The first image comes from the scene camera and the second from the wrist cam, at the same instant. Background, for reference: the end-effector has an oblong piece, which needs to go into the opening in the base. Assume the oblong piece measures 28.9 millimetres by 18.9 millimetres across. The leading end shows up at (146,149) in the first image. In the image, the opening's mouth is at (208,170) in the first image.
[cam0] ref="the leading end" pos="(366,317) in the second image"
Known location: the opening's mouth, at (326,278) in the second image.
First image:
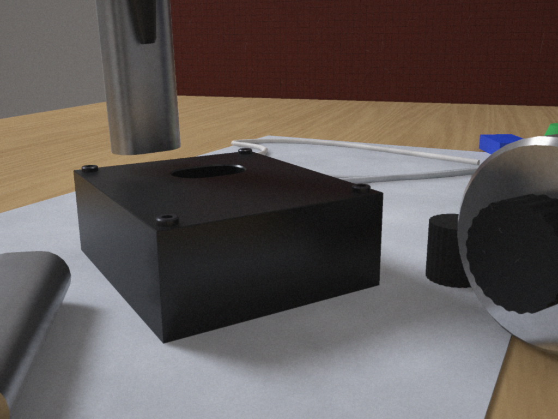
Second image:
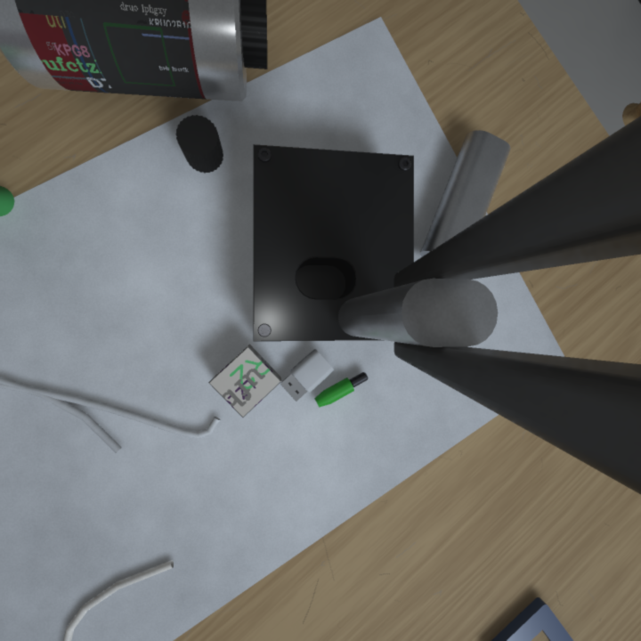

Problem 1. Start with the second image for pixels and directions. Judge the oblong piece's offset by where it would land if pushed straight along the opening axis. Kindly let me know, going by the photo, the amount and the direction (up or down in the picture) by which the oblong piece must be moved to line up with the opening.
Up, 20 mm

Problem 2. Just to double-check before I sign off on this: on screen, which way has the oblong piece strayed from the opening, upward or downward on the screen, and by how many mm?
Downward, 20 mm

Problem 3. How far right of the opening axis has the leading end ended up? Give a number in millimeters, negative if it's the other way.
+19

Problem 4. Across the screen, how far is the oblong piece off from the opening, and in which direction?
19 mm to the right

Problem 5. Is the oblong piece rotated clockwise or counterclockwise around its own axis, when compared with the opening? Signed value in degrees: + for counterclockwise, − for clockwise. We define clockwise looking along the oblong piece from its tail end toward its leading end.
0

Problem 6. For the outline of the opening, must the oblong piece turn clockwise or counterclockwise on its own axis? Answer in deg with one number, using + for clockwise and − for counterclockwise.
0

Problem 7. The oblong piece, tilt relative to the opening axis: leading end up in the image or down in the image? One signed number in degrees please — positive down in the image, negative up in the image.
0

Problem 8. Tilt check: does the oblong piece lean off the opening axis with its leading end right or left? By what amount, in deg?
1 degree left
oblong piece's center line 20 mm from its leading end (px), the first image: (142,100)
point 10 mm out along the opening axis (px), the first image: (207,146)
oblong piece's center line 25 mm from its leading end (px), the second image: (384,316)
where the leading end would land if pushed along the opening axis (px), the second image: (362,317)
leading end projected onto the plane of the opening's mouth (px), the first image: (147,167)
